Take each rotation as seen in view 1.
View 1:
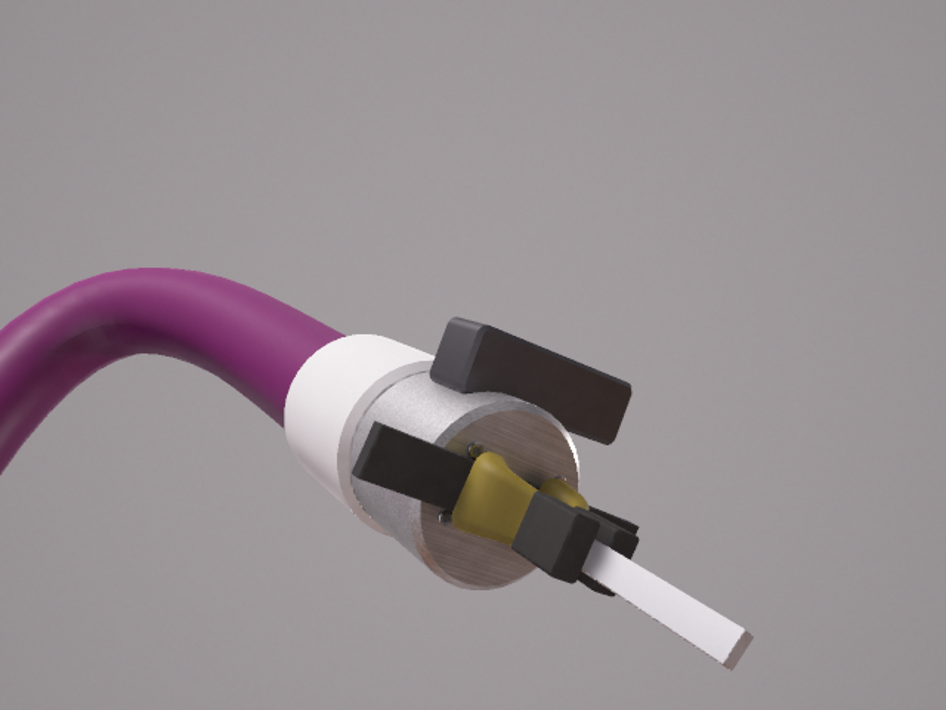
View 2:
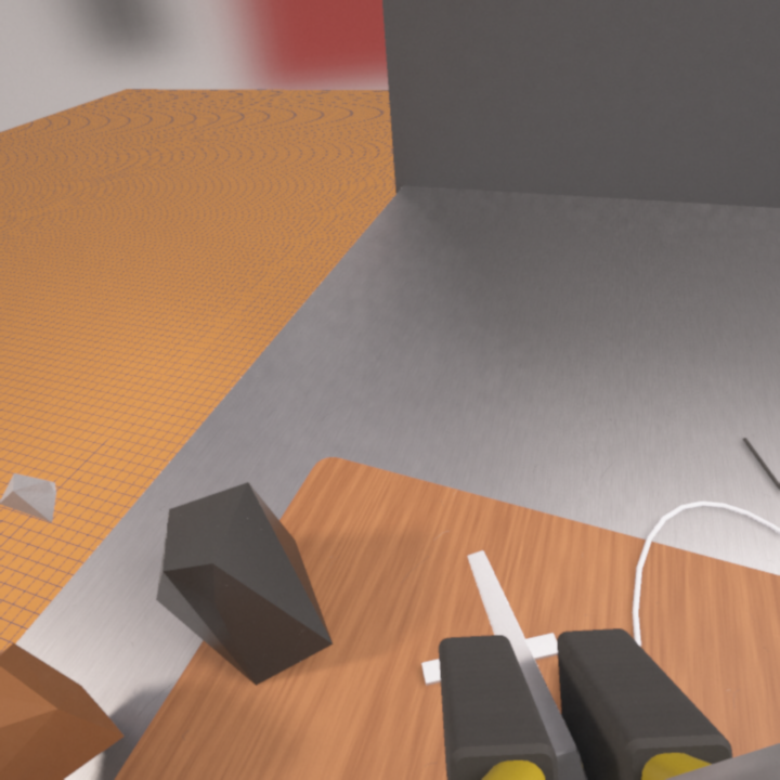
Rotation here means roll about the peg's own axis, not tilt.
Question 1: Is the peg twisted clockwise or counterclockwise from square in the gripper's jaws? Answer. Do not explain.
clockwise
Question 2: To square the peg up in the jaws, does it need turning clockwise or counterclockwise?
counterclockwise
